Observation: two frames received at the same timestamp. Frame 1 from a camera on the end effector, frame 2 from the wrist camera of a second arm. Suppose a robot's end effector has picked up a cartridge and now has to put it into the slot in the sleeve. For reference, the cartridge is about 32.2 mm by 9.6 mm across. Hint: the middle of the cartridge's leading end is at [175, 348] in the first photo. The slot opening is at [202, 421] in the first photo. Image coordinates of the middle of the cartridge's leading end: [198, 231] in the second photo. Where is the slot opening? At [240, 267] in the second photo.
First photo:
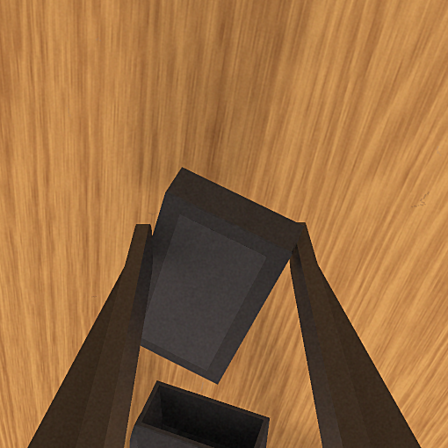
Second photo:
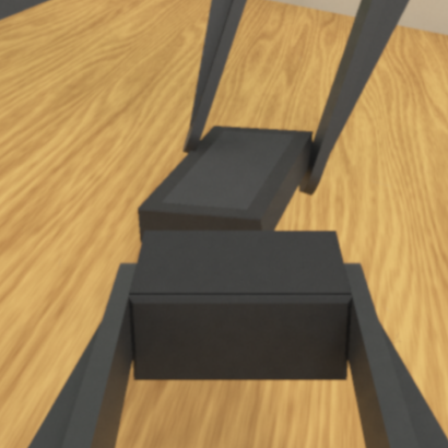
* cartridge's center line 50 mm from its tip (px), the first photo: [215, 256]
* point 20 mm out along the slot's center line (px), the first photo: [202, 388]
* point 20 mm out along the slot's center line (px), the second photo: [240, 229]
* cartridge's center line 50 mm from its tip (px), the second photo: [248, 163]
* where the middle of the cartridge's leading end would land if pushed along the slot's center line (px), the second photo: [192, 286]
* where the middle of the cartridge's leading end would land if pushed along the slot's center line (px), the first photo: [178, 399]

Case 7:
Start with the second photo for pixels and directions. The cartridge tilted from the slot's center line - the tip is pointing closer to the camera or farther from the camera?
farther

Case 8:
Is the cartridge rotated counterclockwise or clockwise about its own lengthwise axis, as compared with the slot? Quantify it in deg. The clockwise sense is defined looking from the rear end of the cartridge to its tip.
clockwise, 1.4°

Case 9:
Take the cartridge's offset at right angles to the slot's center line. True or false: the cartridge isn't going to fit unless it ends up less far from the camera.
True

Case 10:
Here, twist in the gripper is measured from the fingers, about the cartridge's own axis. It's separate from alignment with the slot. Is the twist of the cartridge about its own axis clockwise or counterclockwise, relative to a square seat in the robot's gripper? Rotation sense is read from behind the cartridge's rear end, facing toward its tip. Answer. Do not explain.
clockwise

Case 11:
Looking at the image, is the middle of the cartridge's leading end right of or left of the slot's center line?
left

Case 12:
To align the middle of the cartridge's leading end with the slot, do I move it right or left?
right

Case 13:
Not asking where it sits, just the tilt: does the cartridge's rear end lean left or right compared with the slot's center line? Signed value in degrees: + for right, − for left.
14.7

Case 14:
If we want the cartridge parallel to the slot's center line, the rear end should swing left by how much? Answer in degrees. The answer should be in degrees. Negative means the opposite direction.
14.7

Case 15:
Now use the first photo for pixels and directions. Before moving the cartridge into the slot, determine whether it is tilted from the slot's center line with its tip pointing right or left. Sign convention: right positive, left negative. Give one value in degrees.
-13.2

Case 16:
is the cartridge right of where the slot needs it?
no

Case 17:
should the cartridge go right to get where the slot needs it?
yes
